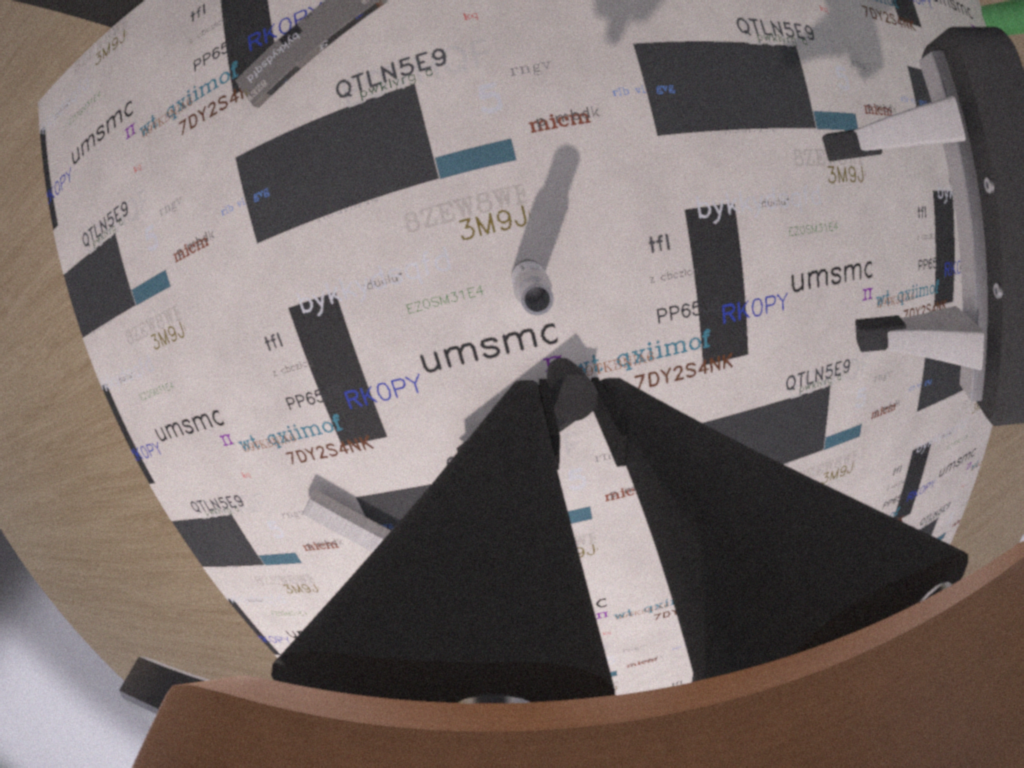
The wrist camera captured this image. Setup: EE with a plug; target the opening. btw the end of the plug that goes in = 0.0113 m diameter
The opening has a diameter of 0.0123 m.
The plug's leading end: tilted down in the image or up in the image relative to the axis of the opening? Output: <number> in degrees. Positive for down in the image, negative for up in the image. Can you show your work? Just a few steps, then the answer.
Leading end at [561, 371]
20 mm back along its center line: [570, 392]
If it were straight, that would be at [571, 399]
The difference has a component of 6.8 px up in the image
At about 3.66 px/mm, that's 6.8 / 3.66 = 1.9 mm
Its tail end leans asin(1.9 / 20) = 5° that way, so its leading end points down in the image
So: 5
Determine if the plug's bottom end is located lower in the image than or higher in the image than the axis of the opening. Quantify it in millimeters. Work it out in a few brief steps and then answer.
Leading end at [561, 371], opening at [537, 299]
Gap along the axis ≈ 86.2 mm
Pushed straight in, it lands at [538, 309]
Its miss has a component of 9.9 px down in the image
Scale that way ≈ 2.04 px/mm
Offset = 9.9 / 2.04 = 4.9 mm
So: lower, 4.9 mm
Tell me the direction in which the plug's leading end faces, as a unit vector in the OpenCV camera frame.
[-0.01, -0.29, 0.96]
